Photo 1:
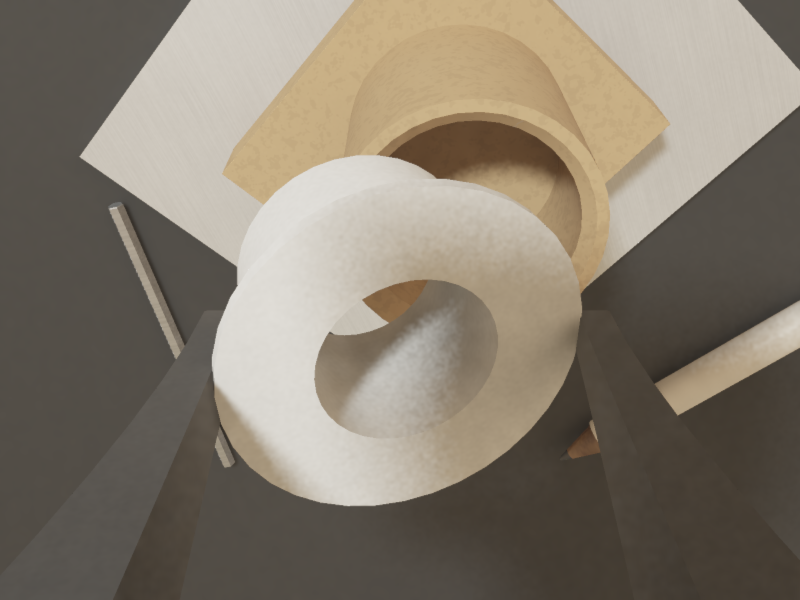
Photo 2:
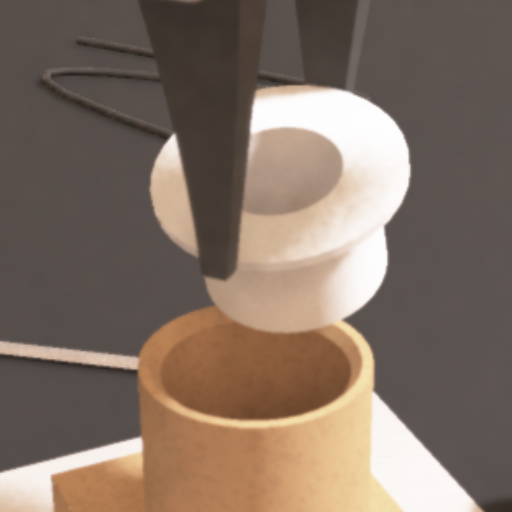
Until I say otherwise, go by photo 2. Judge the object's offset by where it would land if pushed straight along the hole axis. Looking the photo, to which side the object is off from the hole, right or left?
Right
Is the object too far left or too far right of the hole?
right
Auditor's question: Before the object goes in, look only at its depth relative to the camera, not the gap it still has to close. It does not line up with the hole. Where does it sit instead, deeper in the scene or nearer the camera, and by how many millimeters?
Deeper in the scene, 16 mm
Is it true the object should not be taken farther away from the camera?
Yes
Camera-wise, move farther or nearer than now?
Nearer
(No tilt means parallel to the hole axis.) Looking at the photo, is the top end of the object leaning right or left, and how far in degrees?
Left, 7°
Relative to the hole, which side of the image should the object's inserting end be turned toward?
Left
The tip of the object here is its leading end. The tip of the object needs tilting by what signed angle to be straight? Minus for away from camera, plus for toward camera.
+16°
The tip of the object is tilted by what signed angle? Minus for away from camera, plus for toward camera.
-16°
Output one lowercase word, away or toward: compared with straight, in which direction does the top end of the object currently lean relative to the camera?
toward
